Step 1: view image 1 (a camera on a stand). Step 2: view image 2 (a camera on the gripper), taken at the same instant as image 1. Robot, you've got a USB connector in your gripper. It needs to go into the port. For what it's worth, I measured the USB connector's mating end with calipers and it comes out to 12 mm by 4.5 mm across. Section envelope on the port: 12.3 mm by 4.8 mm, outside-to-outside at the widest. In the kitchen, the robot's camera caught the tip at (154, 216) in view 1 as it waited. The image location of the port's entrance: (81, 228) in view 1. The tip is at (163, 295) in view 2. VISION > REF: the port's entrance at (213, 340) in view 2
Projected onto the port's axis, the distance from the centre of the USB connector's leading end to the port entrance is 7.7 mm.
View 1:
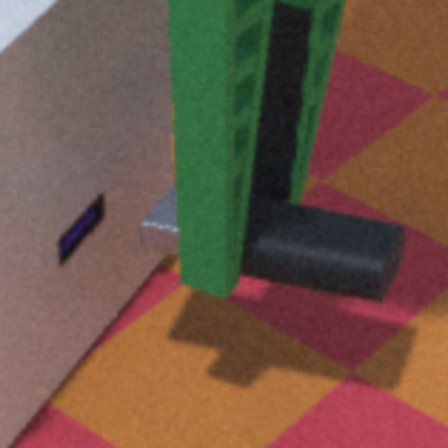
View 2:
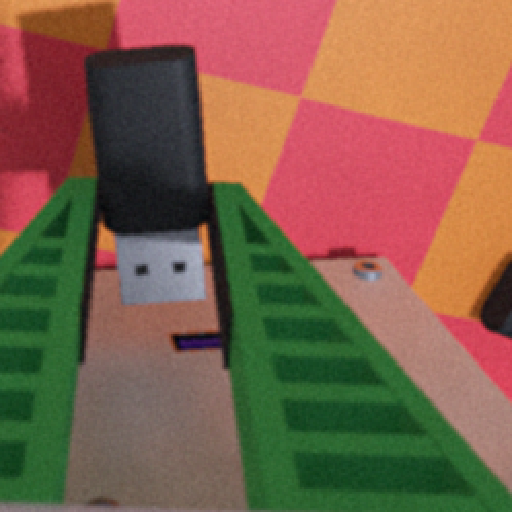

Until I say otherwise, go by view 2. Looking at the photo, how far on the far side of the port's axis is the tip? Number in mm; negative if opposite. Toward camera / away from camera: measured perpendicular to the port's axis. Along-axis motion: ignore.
-1.1

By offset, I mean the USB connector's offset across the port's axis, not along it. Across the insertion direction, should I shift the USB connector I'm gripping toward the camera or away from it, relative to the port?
I should shift it away from the camera.

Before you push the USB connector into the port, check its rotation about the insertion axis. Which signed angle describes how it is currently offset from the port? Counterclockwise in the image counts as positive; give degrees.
-11°

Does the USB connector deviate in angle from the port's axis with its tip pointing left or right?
right

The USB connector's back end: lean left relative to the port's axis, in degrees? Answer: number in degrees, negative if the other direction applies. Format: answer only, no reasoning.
8

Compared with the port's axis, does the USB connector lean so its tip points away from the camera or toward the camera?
away

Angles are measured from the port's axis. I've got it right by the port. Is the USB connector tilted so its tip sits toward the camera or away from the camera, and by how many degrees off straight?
Tip away from the camera, 2°
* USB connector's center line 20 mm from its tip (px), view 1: (284, 242)
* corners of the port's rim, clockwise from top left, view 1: (102, 191), (103, 217), (60, 266), (58, 240)
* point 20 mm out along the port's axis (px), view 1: (204, 266)
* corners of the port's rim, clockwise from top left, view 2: (169, 334), (249, 329), (257, 346), (176, 351)
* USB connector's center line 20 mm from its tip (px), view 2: (151, 170)
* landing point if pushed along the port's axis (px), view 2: (160, 340)
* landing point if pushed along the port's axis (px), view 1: (109, 203)

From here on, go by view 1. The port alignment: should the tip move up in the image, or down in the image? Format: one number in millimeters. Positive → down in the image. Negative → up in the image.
4.7

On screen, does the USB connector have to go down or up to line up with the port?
Down
